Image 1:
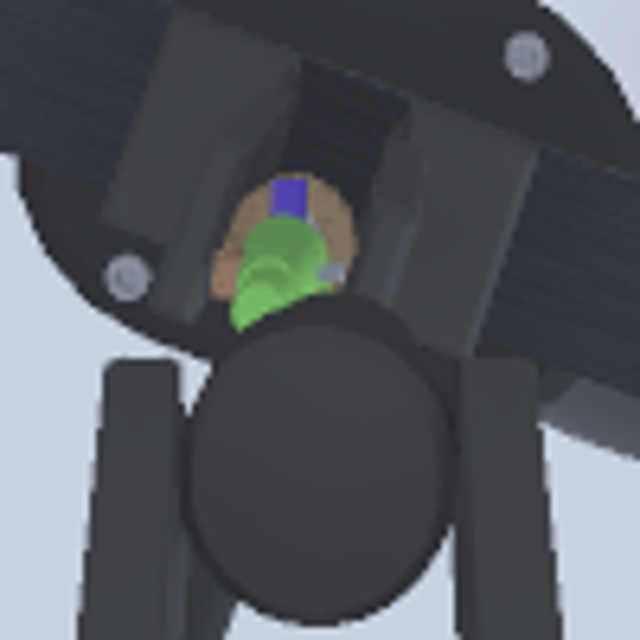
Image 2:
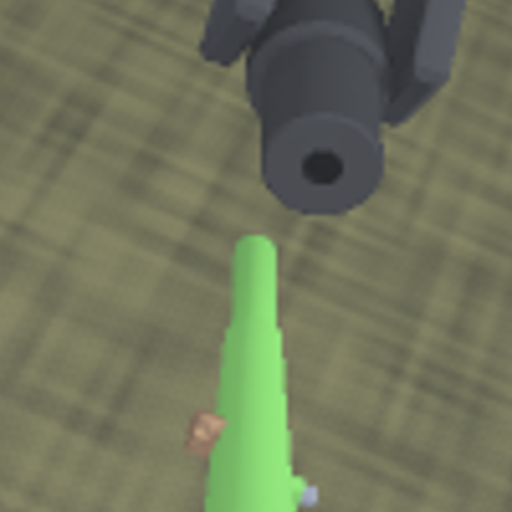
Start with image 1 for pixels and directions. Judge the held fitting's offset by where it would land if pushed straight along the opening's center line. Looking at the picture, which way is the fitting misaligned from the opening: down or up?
Up

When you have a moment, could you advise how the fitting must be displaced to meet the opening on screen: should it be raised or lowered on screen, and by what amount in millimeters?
Lowered, 2.7 mm

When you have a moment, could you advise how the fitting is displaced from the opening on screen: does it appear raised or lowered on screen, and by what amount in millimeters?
Raised, 2.7 mm

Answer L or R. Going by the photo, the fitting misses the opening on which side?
L

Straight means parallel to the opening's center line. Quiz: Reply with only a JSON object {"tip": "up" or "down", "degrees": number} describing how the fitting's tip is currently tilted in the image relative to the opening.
{"tip": "up", "degrees": 2.6}

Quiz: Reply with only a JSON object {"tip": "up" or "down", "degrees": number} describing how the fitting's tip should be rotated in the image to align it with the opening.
{"tip": "down", "degrees": 2.6}

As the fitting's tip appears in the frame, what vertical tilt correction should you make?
Tip tilted down
